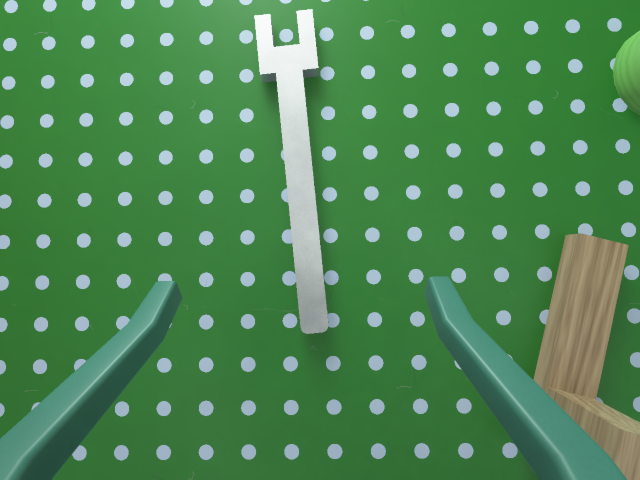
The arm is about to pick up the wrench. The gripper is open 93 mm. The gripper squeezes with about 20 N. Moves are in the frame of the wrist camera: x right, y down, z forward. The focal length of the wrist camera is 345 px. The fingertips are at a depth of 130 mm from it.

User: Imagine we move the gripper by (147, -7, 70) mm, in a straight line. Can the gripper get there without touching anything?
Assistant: Yes
